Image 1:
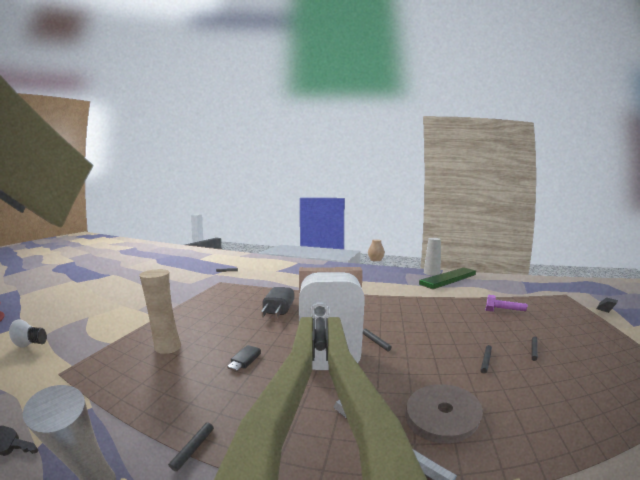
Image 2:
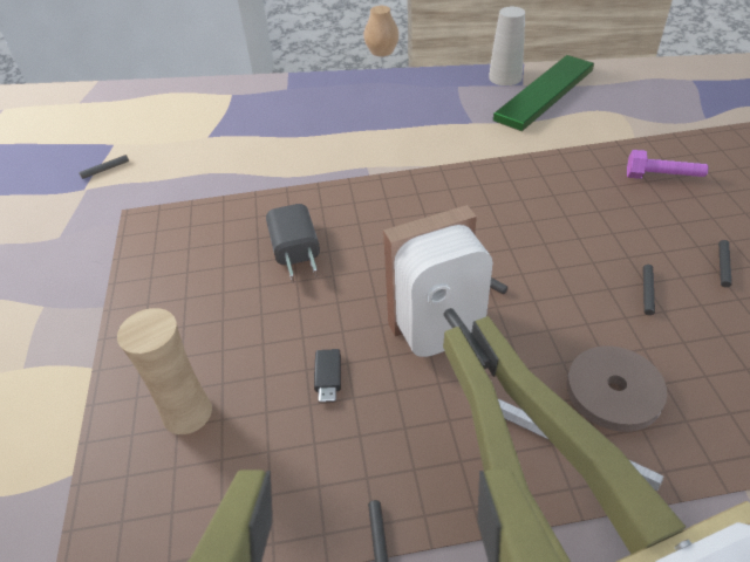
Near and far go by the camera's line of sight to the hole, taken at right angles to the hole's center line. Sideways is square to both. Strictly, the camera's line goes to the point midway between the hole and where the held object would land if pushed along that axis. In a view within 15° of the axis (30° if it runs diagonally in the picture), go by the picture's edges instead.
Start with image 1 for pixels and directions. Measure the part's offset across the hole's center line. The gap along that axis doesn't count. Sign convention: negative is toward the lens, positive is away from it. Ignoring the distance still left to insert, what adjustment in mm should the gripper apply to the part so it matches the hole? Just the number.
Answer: -1.9
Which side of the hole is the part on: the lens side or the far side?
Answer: the far side
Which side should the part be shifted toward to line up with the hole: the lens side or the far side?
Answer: the lens side
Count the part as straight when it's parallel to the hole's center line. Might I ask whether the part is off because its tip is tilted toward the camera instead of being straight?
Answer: No
